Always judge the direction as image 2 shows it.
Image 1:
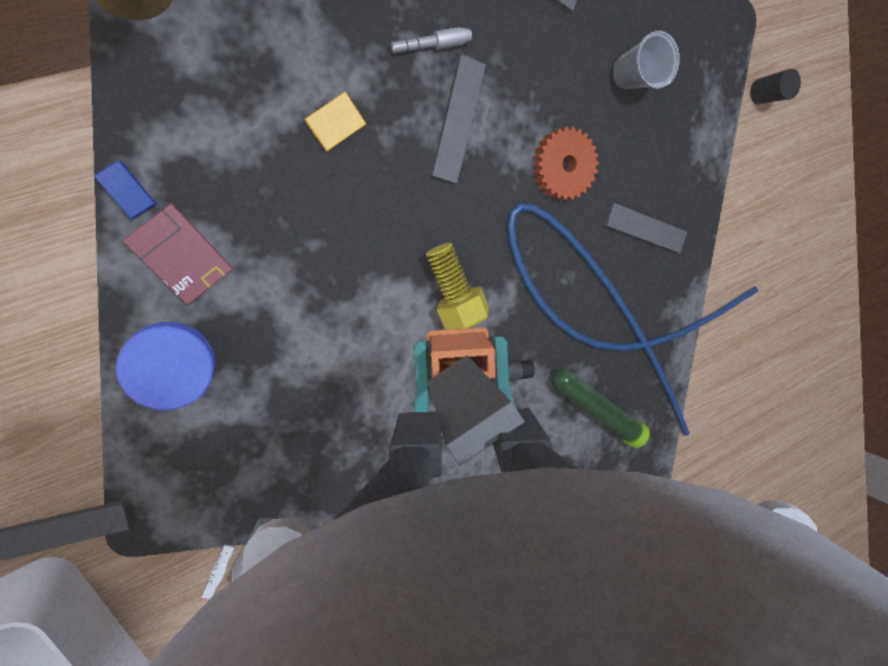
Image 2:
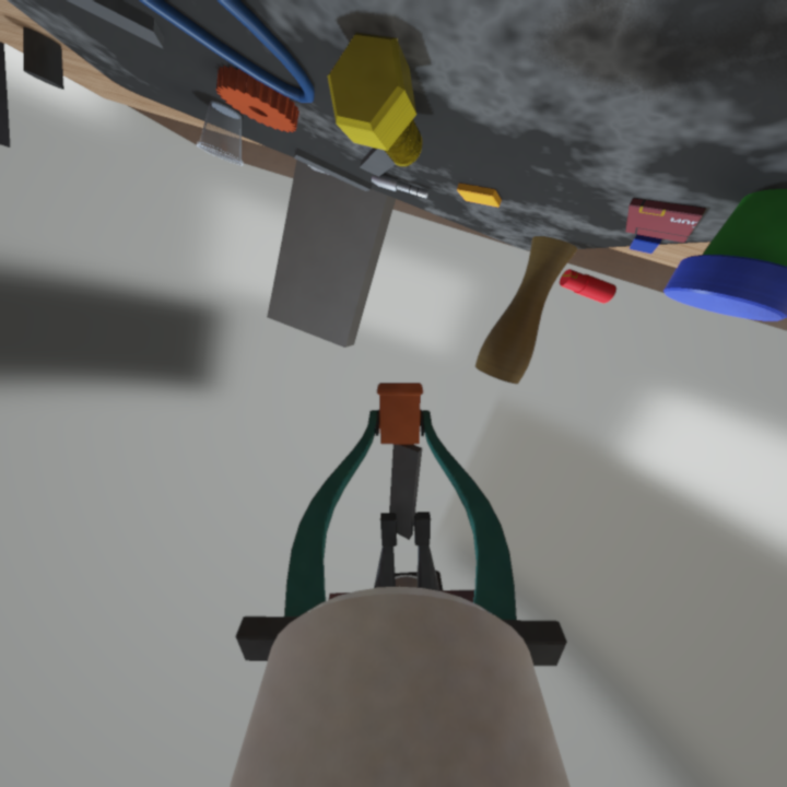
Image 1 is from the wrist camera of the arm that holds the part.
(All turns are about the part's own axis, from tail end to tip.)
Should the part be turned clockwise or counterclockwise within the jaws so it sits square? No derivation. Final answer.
Counterclockwise

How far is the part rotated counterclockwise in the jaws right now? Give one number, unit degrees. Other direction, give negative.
-31.4

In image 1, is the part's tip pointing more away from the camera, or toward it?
Away
